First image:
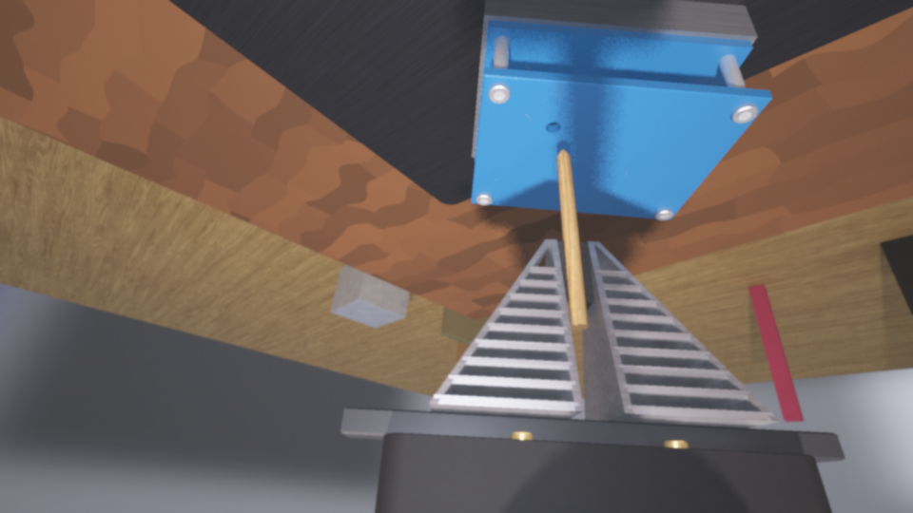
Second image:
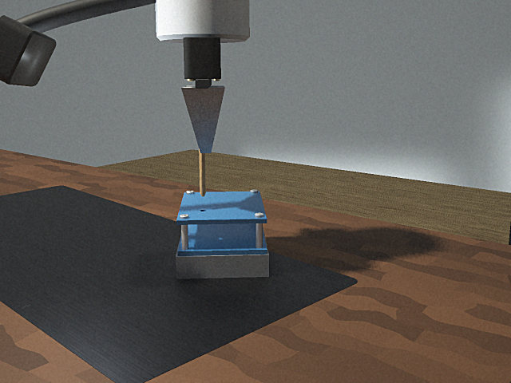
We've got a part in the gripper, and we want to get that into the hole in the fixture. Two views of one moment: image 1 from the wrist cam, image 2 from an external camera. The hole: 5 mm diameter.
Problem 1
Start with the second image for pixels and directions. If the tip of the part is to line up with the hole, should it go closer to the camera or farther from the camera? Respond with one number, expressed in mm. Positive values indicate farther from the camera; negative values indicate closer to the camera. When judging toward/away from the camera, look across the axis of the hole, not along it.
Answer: -3
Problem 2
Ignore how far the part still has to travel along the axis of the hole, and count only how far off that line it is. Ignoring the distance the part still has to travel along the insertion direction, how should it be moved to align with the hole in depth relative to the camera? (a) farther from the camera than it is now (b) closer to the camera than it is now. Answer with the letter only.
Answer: b
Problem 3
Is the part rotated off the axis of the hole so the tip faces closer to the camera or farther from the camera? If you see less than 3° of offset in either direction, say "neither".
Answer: neither
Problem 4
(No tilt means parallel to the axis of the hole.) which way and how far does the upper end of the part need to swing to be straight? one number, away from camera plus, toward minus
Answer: -2°
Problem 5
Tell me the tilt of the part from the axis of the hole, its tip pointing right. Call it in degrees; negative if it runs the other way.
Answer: 0
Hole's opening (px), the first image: (553, 127)
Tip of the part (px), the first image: (562, 151)
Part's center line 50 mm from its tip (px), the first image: (575, 287)
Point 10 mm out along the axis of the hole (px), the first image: (553, 149)
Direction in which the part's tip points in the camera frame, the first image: [0.05, -0.88, 0.48]
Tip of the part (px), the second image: (203, 196)
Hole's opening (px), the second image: (203, 210)
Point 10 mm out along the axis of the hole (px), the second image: (202, 198)
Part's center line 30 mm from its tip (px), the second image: (202, 158)
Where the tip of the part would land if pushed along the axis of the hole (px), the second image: (203, 209)
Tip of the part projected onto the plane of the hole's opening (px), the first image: (561, 128)
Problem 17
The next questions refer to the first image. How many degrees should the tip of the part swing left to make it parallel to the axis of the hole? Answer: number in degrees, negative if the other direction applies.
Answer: -2
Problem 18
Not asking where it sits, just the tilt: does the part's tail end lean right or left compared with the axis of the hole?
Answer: Right
